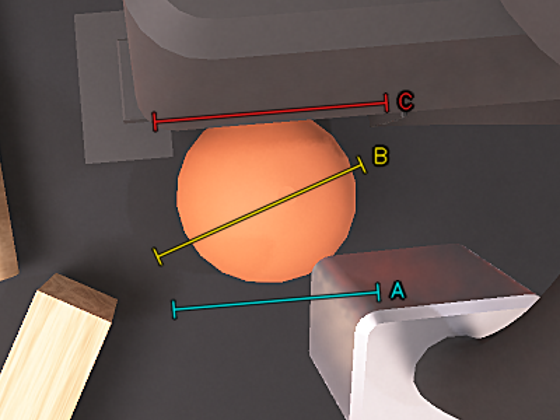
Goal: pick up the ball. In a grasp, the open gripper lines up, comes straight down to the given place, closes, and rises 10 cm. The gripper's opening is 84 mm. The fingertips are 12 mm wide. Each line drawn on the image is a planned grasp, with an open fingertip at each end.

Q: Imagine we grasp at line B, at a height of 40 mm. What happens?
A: It's held firmly, and lifts cleanly.
